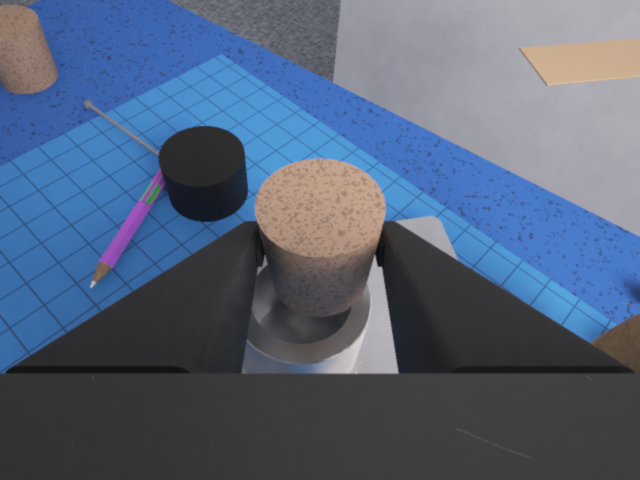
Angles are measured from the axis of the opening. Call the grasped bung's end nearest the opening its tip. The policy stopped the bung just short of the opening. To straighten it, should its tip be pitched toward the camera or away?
Its tip should be pitched away from the camera.

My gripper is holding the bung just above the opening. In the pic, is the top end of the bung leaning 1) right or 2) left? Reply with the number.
2

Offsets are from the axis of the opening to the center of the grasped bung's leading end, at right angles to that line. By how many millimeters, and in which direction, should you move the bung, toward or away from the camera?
5.2 mm toward the camera

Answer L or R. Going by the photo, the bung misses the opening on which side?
R

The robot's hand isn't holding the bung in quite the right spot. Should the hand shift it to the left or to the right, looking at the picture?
It should shift it to the left.

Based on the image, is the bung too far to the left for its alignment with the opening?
No
